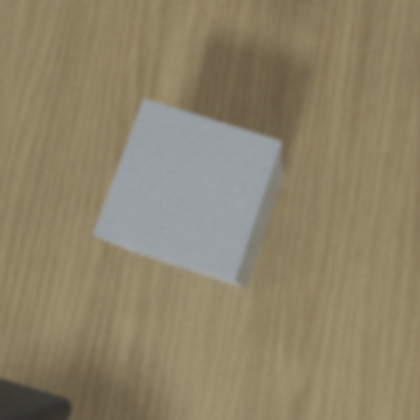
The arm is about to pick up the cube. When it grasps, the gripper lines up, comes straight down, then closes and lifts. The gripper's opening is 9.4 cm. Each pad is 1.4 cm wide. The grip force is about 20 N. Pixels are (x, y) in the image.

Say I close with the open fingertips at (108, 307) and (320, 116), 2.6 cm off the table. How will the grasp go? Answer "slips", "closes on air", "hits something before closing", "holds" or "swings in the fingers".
holds
